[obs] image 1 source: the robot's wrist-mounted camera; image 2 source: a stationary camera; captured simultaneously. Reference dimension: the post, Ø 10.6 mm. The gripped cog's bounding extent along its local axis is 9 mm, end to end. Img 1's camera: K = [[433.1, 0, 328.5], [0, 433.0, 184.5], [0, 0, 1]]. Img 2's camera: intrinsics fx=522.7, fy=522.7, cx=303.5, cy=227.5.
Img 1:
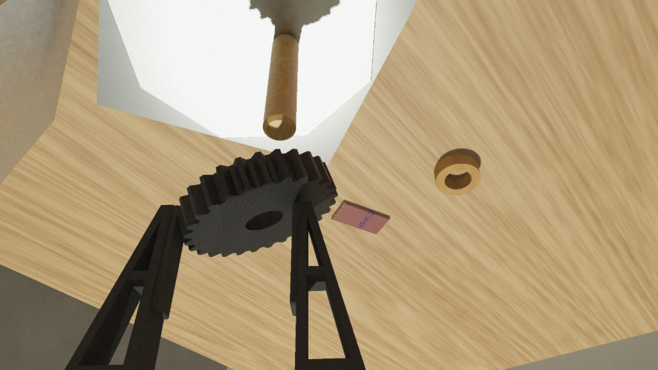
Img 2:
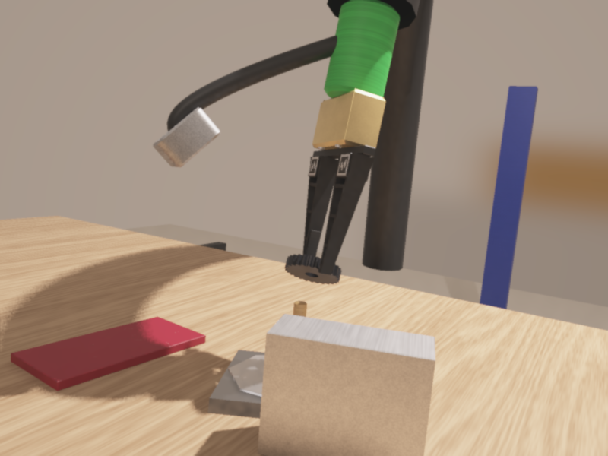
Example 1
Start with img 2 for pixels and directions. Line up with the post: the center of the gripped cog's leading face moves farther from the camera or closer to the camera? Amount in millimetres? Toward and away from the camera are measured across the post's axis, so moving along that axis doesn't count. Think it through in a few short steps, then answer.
Img 2: leading end at (311, 274), post at (300, 301)
Img 1: leading end at (255, 194), post at (279, 130)
Let g be the gap along the axis, d the offset away from img 2's camera, and s the offset to the right in img 2
s ≈ 6.8 mm
In img 2 it looks 21.4 mm out along the axis: 0.98 g + 0.2 d = 21.4
In img 1 it looks -5.4 mm across the axis (right is positive): 0.98 d - 0.21 s = -5.4
Solving: g = 22.7 mm, d = -4.1 mm
Answer: 4.1 mm farther
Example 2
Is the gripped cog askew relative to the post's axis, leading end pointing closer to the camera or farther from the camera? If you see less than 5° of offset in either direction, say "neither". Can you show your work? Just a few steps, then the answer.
If it were straight, the gripped cog would be seen about 81° from end-on
It's seen about 106° from end-on
Its tail end leans 106 - 81 = 25° farther from the camera, so its leading end points closer to the camera
Answer: closer
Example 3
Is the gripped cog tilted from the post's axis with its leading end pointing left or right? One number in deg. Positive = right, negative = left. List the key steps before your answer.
Leading end at (311, 274)
10 mm back along its center line: (314, 263)
If it were straight, that would be at (312, 262)
The difference has a component of 1.9 px right
At about 1.28 px/mm, that's 1.9 / 1.28 = 1.5 mm
Its tail end leans asin(1.5 / 10) = 9° that way, so its leading end points left
Answer: -9
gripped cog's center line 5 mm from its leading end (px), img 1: (260, 209)
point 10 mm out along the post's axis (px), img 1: (277, 151)
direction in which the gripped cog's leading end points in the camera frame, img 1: [-0.36, -0.83, 0.41]
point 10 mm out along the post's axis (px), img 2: (301, 289)
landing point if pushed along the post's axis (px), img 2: (309, 303)
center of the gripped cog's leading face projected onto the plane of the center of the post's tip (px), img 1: (261, 143)
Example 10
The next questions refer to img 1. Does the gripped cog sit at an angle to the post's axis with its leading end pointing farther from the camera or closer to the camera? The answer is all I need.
closer
